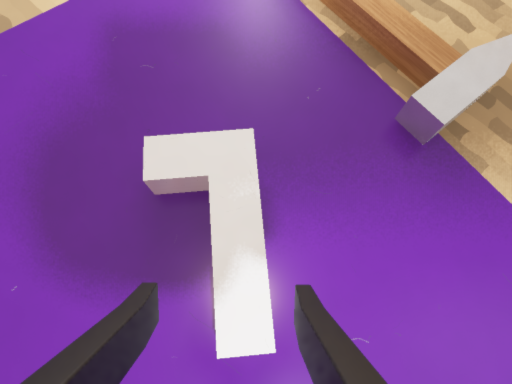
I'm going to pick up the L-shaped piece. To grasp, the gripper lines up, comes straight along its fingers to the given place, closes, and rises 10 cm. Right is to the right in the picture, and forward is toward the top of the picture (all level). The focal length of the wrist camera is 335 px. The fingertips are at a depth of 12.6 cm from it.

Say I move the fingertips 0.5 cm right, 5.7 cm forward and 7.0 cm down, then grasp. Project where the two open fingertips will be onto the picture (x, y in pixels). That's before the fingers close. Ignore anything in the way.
[204, 209] and [285, 210]

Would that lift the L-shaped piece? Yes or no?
Yes
